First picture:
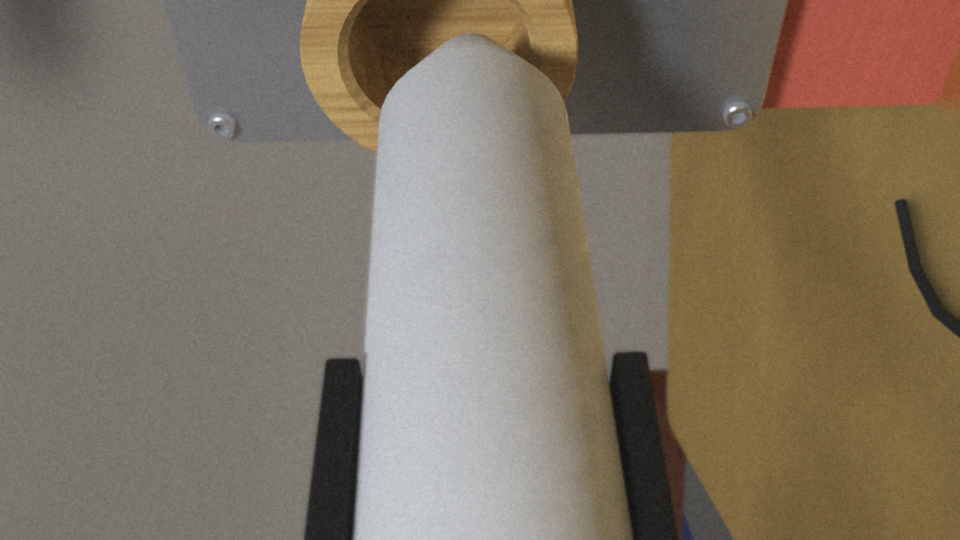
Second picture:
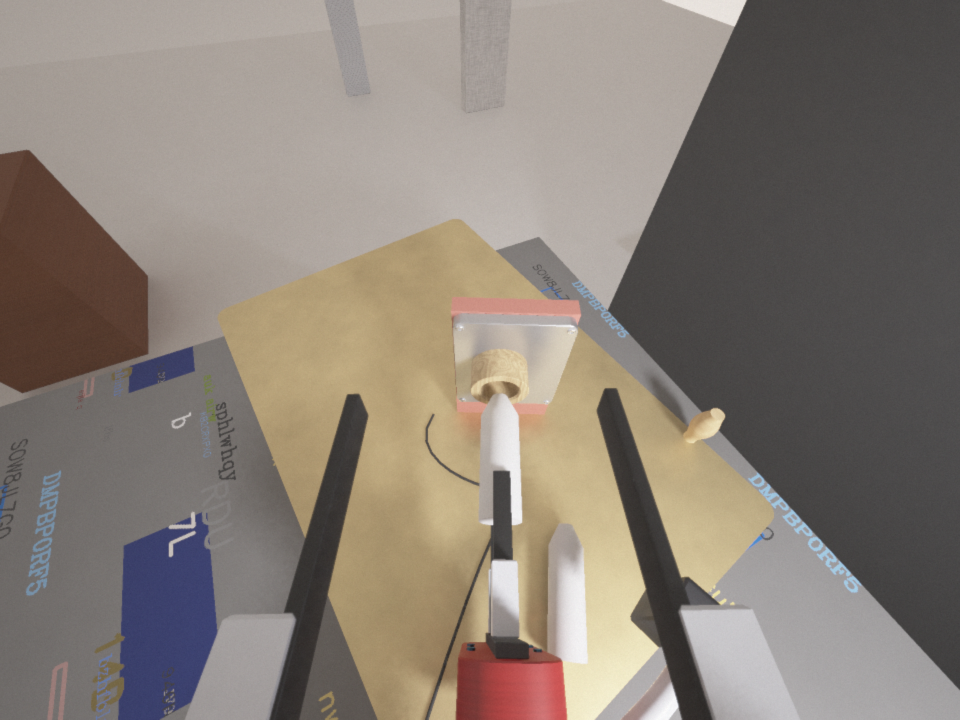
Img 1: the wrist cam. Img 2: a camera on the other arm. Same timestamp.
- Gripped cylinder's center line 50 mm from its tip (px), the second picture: (499, 454)
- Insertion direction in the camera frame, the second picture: [0.02, -0.82, 0.57]

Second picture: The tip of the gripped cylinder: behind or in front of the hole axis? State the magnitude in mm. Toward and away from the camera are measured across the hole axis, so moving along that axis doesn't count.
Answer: Behind, 5.4 mm

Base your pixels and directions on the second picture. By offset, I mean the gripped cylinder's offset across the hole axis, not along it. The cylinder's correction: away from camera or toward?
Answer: Toward the camera.

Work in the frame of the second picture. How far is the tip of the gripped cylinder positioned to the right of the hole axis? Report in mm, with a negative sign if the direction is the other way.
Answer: -0.1
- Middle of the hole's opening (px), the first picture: (439, 61)
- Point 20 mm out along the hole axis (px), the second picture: (499, 413)
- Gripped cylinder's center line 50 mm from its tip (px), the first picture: (480, 275)
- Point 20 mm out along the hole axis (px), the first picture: (437, 133)
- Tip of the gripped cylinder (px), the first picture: (470, 64)
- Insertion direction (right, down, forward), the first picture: [-0.01, -0.73, 0.68]
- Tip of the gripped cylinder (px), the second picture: (499, 396)
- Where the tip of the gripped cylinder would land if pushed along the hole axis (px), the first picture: (470, 59)
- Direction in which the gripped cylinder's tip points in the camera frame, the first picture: [-0.03, -0.73, 0.68]

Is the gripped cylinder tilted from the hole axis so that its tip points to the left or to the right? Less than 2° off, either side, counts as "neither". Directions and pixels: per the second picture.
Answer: neither
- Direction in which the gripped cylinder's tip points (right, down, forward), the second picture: [0.02, -0.83, 0.55]
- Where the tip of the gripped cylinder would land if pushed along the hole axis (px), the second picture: (499, 395)

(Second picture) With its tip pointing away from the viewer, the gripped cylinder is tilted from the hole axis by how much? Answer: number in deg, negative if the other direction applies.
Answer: -1

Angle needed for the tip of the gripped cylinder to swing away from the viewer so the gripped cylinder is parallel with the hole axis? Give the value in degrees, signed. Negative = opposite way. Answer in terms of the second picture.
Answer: 1
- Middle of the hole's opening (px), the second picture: (499, 392)

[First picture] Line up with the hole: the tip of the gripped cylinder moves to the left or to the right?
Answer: Left

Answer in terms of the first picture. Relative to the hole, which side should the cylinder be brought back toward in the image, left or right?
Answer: Left

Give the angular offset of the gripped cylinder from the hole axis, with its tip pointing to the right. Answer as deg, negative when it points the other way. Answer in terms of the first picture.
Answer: -1

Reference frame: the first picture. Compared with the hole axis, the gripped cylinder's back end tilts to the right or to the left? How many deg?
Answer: Right, 1°
